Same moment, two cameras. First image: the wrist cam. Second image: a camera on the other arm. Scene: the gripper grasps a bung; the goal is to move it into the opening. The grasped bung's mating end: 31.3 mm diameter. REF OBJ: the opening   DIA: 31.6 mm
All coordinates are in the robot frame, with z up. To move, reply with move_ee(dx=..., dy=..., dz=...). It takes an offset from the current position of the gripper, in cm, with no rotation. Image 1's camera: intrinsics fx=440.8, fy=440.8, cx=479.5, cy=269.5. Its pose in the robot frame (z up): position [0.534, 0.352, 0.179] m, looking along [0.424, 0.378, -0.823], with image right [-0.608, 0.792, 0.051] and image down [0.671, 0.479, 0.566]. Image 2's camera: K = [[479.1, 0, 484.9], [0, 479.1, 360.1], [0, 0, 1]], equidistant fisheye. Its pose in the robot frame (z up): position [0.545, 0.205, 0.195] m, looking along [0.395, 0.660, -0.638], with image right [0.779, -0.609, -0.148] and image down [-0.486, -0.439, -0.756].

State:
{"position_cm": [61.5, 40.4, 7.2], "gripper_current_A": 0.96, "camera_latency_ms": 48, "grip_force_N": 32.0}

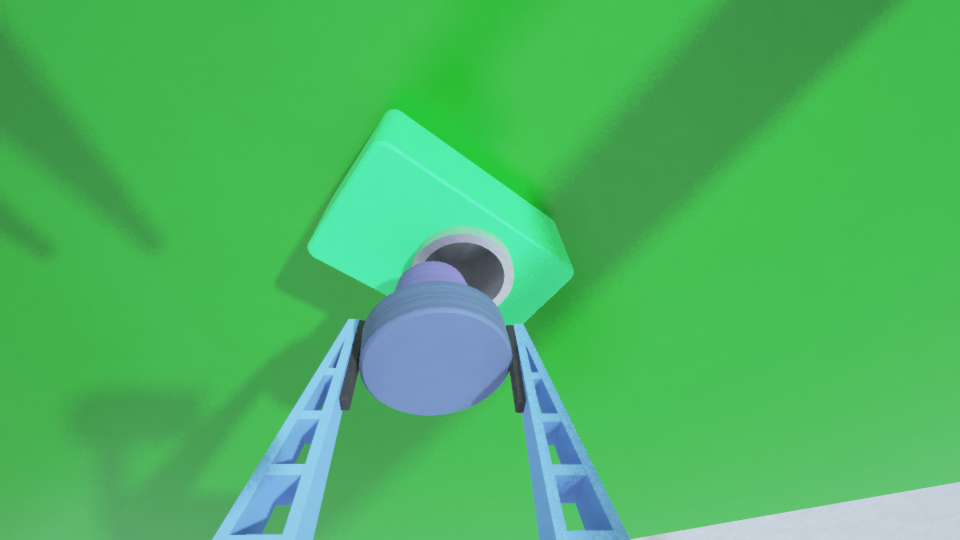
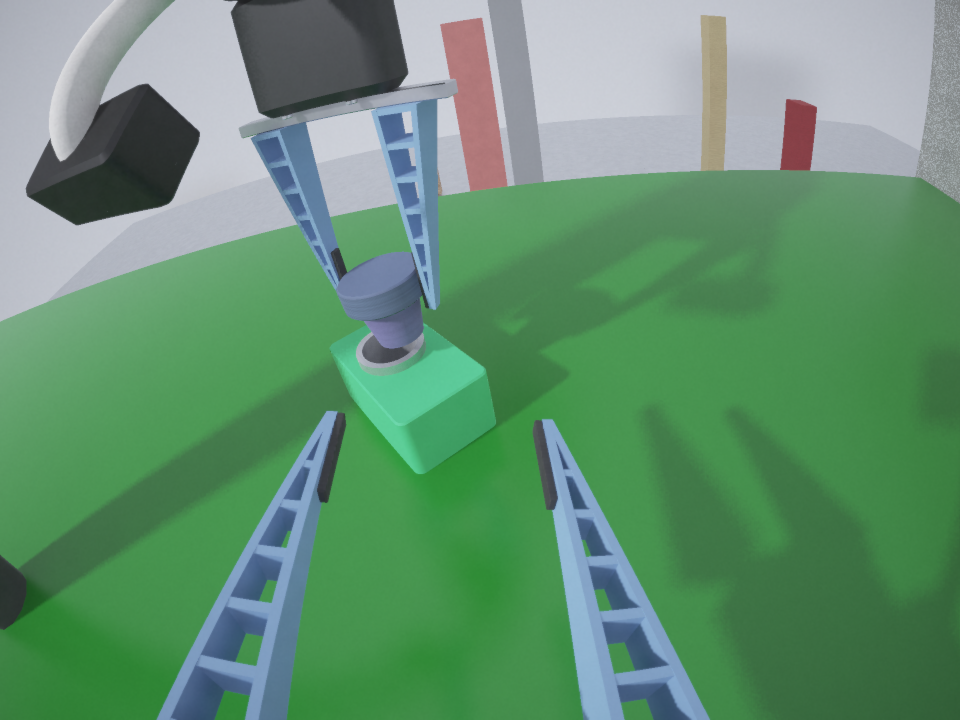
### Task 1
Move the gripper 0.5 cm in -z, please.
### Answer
move_ee(dx=0.0, dy=0.0, dz=-0.5)
